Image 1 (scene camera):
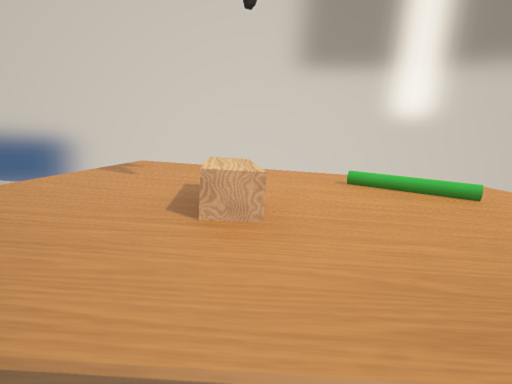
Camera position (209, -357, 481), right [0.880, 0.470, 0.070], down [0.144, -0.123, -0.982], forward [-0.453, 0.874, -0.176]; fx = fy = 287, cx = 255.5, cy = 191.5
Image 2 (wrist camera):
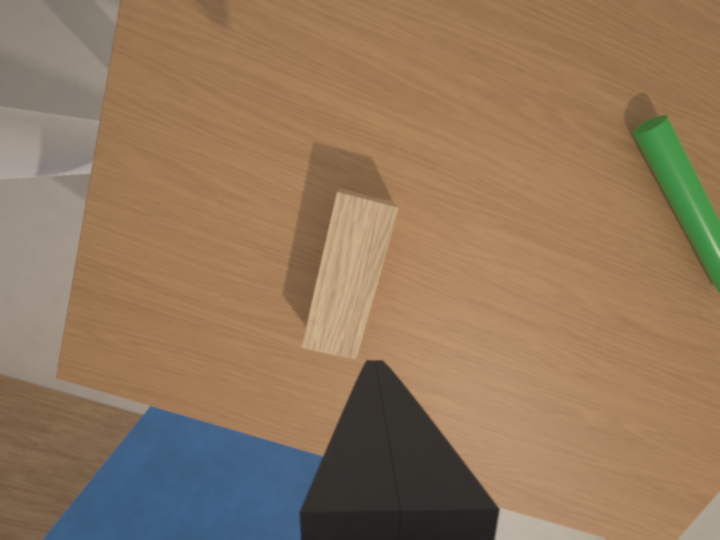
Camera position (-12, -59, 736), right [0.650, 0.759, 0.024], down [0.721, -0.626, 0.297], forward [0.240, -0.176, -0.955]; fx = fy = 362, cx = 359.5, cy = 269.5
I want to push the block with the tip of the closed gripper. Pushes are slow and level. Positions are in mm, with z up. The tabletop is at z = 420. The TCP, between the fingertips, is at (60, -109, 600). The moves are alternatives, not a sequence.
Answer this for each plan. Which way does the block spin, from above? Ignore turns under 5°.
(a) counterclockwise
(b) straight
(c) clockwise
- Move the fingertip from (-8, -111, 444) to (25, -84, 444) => c
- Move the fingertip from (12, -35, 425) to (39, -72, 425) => b
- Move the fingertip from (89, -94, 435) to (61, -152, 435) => c
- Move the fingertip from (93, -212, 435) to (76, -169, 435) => b
